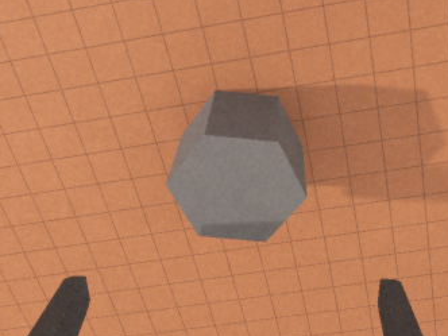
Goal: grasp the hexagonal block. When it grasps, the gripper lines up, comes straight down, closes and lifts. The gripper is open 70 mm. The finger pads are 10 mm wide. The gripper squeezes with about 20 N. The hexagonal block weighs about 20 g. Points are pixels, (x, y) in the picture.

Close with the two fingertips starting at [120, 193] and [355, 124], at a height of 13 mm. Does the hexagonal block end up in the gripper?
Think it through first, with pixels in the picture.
Way in: clear.
The fingers overlap it by 12 mm from their tips.
Width at the pads: 32 mm
Once gripped, the pads press on it about 5° from head-on.
Weight: about 20 g
Center of mass: [239, 163], 2 mm horizontally from the middle of where it's gripped
The pads can hold that.
Answer: Yes
